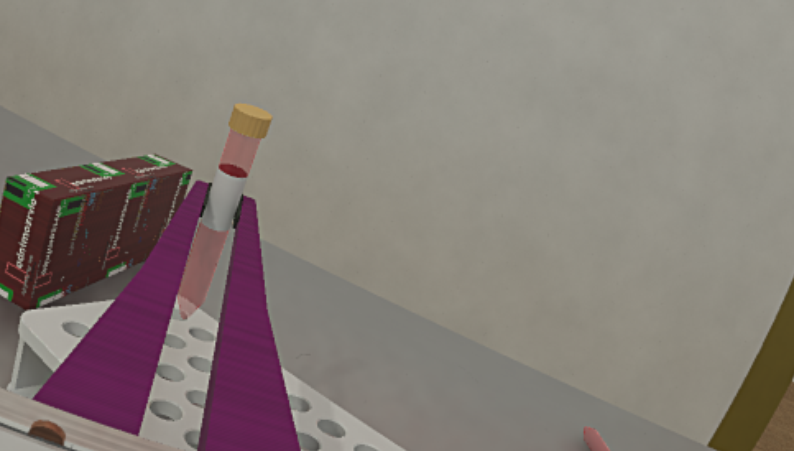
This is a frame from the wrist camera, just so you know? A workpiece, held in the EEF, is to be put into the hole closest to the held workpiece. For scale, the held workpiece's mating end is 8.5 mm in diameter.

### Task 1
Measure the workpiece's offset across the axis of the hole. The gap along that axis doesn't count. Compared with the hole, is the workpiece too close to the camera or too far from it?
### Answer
Too close
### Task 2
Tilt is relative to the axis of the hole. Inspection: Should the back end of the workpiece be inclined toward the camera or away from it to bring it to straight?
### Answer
The back end should be inclined 8° away from the camera.
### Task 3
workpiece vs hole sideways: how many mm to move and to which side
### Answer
1.0 mm, right
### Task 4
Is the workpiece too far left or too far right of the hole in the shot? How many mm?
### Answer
Left, 1.0 mm
